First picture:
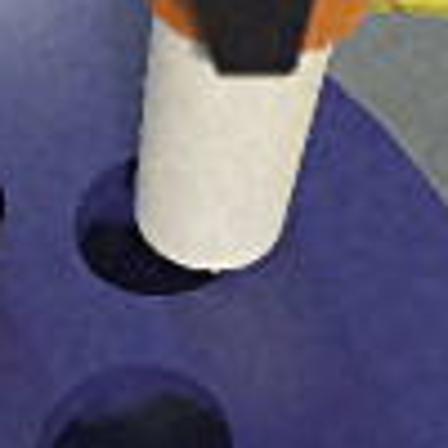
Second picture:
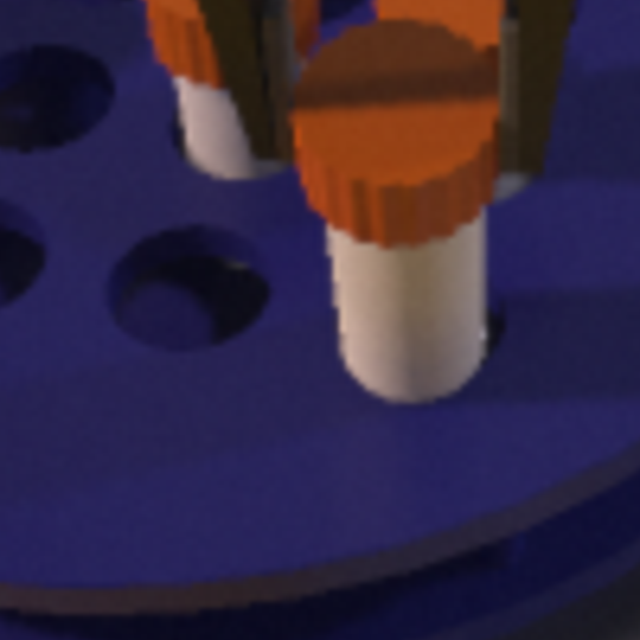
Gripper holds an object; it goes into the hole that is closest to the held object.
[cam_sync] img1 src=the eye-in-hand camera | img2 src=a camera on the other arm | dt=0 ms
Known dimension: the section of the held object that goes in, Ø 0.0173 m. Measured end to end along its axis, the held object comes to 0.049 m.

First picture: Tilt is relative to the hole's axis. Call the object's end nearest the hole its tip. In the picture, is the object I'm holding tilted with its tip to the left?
Yes
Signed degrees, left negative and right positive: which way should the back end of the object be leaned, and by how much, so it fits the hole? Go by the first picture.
-9.0°
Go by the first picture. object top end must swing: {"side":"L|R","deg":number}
{"side":"L","deg":9.0}
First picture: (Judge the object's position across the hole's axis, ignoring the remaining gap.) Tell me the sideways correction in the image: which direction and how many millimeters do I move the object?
Left, 5 mm
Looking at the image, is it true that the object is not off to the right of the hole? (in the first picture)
No
